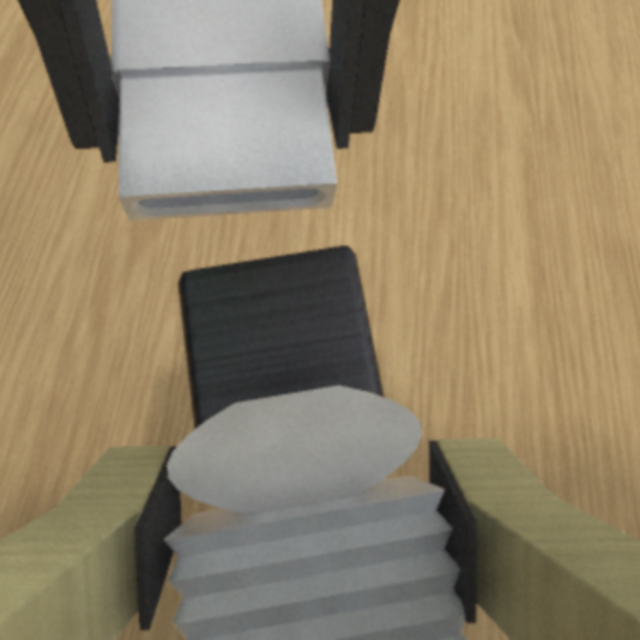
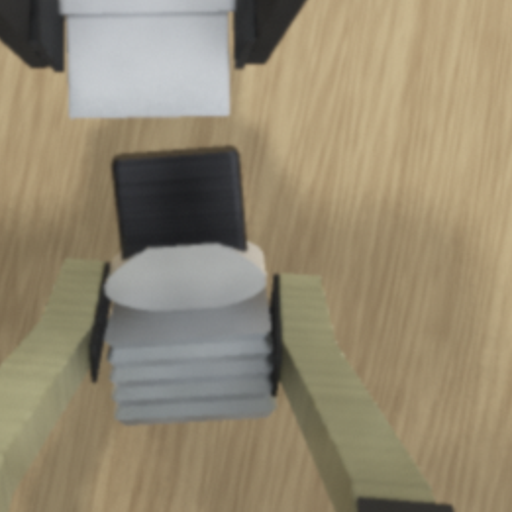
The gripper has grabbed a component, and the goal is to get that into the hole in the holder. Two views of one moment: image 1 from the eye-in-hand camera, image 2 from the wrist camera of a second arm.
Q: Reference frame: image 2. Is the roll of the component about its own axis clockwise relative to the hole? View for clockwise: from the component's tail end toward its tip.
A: no
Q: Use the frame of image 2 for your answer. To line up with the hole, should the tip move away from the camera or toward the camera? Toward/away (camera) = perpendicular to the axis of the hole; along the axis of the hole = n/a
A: toward
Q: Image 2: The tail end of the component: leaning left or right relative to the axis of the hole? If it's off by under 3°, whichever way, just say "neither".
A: right
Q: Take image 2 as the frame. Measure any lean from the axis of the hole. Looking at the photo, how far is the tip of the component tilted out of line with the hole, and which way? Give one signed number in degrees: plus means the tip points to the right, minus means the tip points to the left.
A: -4°
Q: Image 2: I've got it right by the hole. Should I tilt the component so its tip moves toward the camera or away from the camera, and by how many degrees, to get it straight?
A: Tip away from the camera, 4°
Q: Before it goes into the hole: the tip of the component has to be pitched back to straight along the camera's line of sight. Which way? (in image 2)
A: Away from the lens
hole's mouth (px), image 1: [230, 202]
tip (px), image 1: [266, 261]
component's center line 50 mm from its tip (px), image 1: [317, 590]
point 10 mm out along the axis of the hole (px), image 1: [233, 258]
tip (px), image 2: [174, 152]
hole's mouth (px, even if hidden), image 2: [150, 112]
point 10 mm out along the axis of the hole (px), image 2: [151, 155]
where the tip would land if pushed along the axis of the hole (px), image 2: [173, 110]
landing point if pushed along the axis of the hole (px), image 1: [261, 206]
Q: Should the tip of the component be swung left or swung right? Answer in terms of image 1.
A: It should be swung right.
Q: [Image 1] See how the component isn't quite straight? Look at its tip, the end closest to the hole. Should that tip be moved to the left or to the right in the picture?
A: Right
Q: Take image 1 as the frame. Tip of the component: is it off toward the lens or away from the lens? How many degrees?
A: Toward the lens, 4°
